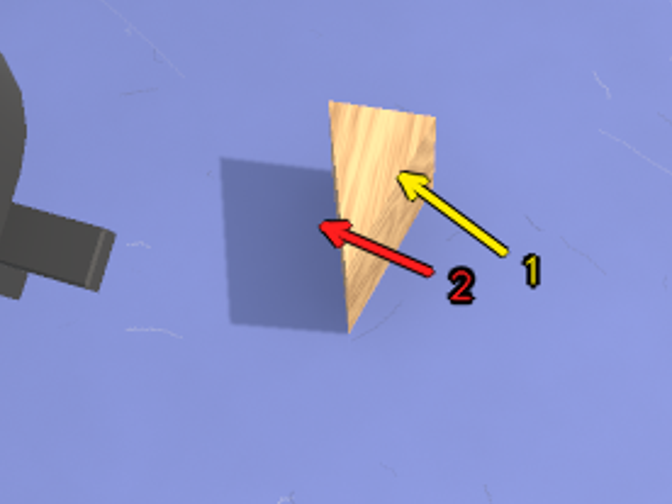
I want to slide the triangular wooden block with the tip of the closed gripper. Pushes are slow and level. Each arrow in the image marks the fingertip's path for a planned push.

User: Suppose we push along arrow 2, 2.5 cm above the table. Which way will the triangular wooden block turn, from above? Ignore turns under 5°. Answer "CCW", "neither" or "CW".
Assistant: CW
